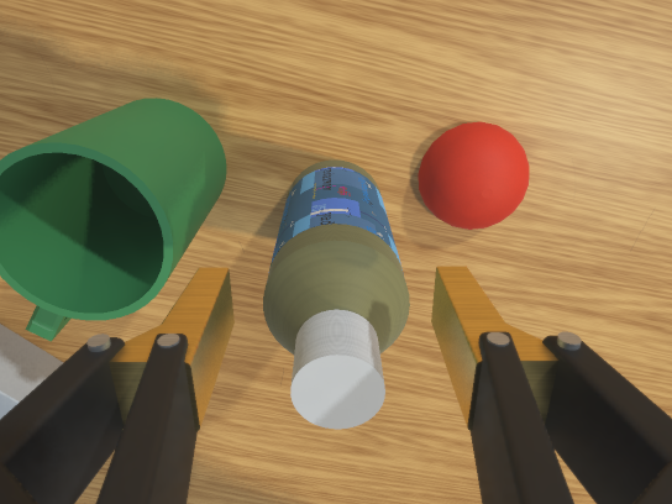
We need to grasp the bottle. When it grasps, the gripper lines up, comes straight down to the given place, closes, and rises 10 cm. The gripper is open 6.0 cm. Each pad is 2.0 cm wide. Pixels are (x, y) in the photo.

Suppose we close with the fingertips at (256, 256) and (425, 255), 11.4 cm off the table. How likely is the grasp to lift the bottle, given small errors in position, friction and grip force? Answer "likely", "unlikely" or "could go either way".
unlikely
